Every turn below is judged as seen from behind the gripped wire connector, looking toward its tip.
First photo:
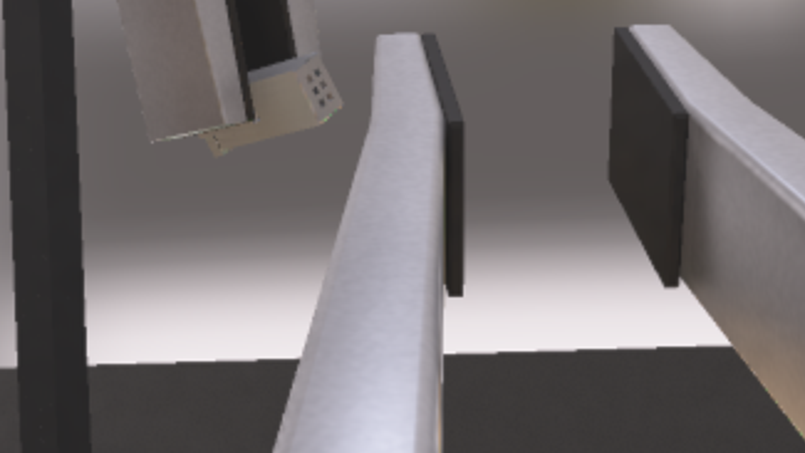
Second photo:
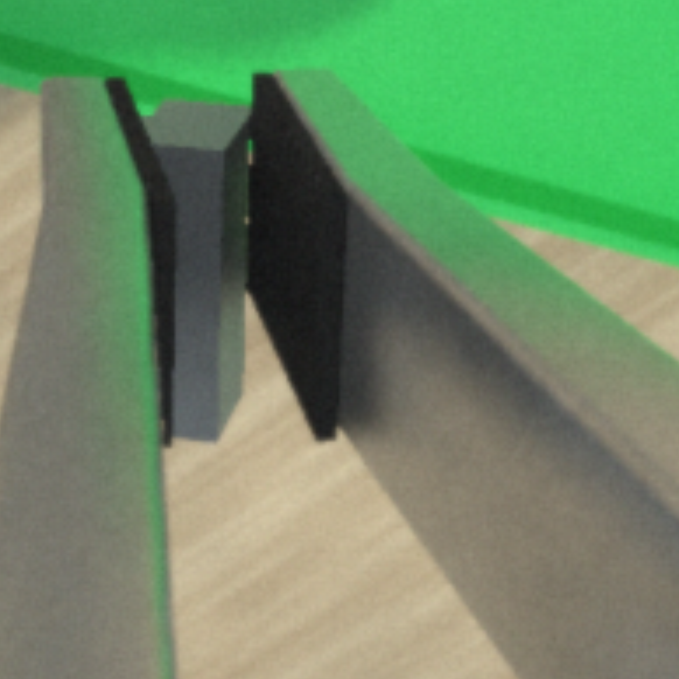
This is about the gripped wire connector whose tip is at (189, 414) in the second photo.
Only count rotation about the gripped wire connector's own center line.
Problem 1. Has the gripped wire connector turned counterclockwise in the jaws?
no

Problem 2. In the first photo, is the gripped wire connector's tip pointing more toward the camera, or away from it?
toward

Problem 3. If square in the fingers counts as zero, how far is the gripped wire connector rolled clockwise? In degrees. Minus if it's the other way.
23
